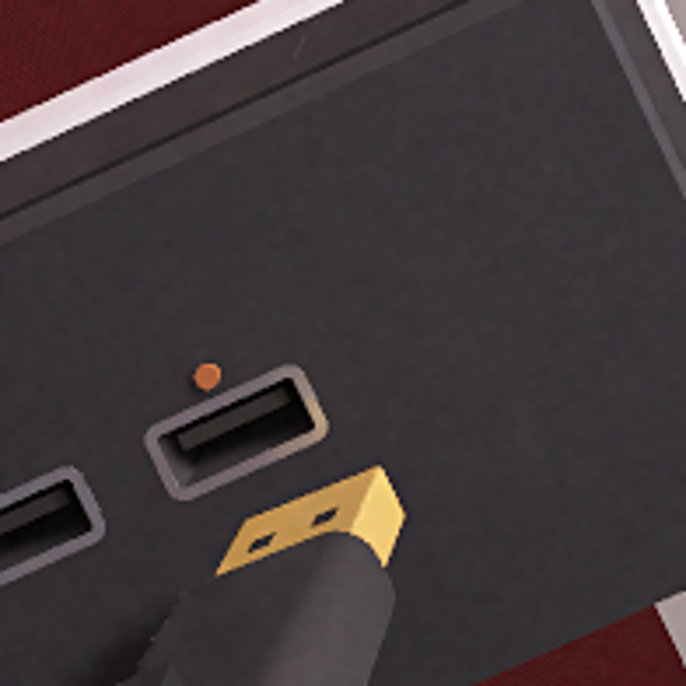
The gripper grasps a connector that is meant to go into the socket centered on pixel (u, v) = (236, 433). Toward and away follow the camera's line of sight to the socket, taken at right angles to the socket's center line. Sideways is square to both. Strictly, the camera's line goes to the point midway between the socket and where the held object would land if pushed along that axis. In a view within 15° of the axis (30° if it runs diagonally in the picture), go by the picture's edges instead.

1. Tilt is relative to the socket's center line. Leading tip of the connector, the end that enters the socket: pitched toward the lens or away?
Toward the lens
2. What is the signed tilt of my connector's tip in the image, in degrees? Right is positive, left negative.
3.2°
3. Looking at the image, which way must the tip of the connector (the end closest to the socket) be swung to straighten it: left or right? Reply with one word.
left
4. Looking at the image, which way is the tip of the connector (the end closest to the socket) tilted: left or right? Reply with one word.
right
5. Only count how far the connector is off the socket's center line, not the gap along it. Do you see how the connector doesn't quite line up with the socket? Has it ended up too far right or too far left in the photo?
It's ended up too far right.
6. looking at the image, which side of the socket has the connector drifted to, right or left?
right
